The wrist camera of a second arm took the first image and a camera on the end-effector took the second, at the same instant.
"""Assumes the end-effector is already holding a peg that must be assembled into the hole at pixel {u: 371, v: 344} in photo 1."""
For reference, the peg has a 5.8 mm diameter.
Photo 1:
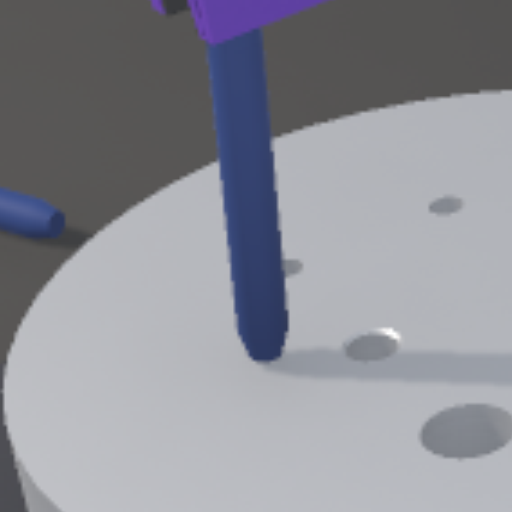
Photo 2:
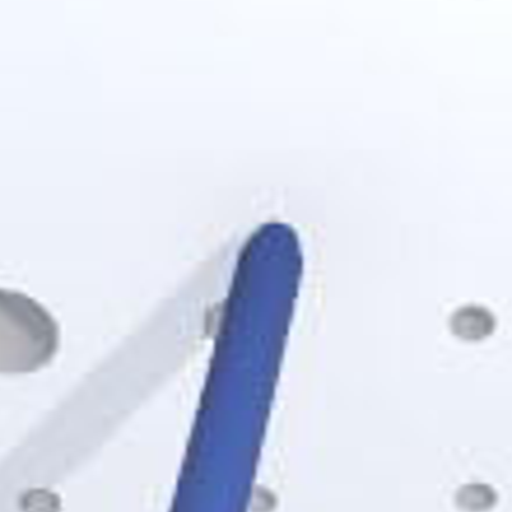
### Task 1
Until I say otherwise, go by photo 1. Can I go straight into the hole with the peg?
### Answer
Not yet. Tilt the peg's rear end 4° left and 4° away from the camera, pivoting on its tip. Move the peg 11.8 mm right. Then slide it straight in.
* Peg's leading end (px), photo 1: (265, 352)
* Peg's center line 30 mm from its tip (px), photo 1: (241, 115)
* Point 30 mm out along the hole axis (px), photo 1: (336, 100)
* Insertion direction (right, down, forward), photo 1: [0.17, 0.77, 0.62]
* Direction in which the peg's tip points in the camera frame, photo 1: [0.10, 0.73, 0.68]
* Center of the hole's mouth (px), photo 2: (236, 328)
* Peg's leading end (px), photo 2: (276, 239)
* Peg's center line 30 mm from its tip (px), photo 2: (217, 476)
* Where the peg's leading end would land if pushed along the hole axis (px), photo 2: (277, 231)
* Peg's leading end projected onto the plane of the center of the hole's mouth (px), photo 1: (266, 361)
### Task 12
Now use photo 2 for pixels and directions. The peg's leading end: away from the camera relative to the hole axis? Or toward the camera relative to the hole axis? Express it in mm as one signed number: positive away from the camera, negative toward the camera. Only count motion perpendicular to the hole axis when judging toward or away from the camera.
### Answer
-11.5
